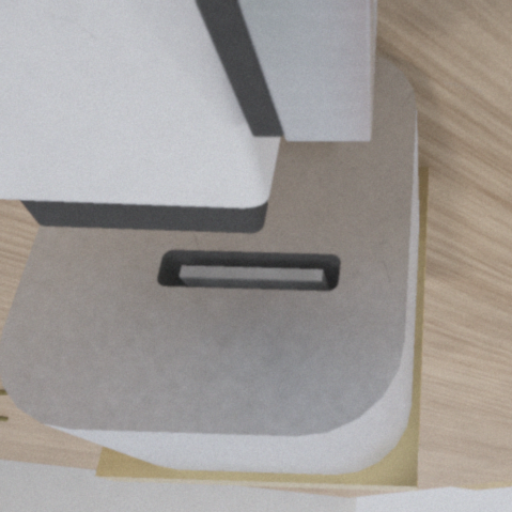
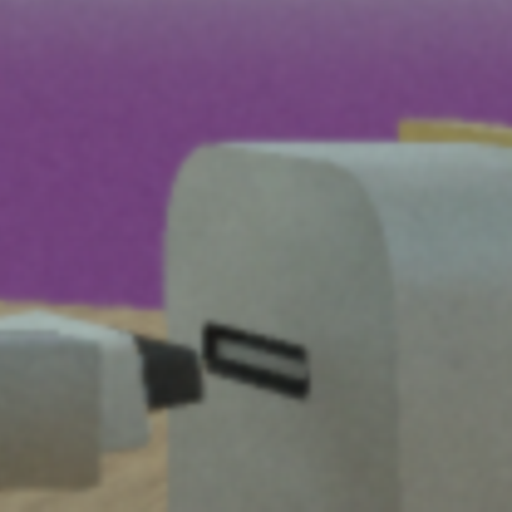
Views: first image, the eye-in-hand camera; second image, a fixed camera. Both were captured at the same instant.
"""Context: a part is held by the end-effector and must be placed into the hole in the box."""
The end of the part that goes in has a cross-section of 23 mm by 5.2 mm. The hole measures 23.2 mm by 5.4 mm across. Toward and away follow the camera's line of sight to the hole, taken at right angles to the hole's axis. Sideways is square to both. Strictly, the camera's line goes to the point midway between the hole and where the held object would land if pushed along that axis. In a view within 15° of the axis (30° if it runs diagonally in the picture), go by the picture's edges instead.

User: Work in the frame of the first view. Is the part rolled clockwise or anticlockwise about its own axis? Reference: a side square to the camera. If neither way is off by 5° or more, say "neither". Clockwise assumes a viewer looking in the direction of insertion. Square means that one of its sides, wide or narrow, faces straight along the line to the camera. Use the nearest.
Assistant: Clockwise
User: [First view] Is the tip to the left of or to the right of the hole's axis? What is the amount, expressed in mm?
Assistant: Left, 5.0 mm
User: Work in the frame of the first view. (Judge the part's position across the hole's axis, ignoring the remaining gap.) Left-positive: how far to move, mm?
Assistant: -5.0 mm
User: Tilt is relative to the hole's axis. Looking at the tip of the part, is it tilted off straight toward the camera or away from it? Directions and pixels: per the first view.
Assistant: Toward
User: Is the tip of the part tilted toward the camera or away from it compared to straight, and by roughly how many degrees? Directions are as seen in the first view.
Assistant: Toward the camera, 5°
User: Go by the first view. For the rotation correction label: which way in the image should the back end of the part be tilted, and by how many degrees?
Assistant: Left, 8°
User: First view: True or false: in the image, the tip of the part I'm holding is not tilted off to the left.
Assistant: False
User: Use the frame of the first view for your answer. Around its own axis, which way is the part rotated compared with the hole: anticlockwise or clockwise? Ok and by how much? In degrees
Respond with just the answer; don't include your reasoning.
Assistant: Anticlockwise, 2°
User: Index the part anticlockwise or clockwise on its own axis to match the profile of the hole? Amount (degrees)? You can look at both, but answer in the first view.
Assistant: Clockwise, 2°
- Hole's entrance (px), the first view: [249, 270]
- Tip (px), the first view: [155, 212]
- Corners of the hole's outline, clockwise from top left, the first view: [163, 249], [341, 254], [337, 291], [154, 286]
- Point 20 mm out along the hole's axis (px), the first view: [189, 170]
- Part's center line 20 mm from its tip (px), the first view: [62, 30]
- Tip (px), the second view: [156, 363]
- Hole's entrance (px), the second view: [254, 360]
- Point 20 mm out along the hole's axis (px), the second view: [76, 365]
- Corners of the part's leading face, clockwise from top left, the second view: [109, 325], [198, 348], [207, 403], [117, 377]
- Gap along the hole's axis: 13.8 mm
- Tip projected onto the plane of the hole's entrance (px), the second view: [280, 359]
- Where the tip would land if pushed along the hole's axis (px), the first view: [203, 274]
